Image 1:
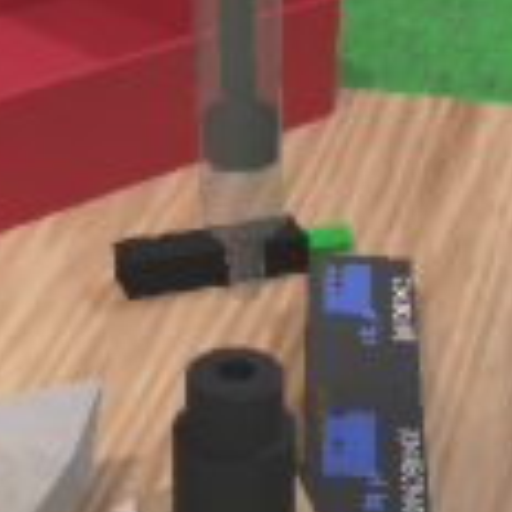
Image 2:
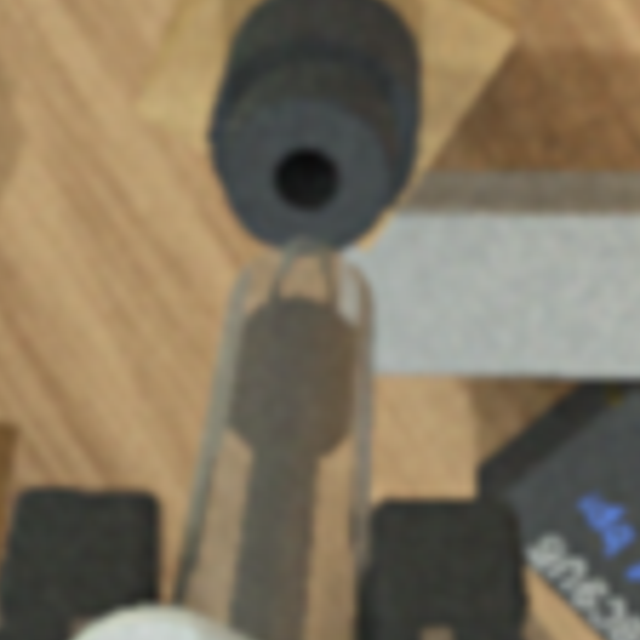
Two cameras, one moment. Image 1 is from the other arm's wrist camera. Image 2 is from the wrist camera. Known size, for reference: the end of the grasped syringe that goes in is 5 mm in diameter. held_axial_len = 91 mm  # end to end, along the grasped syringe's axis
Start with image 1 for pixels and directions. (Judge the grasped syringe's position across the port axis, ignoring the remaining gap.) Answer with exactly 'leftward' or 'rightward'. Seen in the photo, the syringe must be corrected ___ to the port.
leftward
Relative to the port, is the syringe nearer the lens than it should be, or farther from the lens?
Farther
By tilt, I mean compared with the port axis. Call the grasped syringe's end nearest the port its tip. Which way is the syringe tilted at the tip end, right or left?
Right
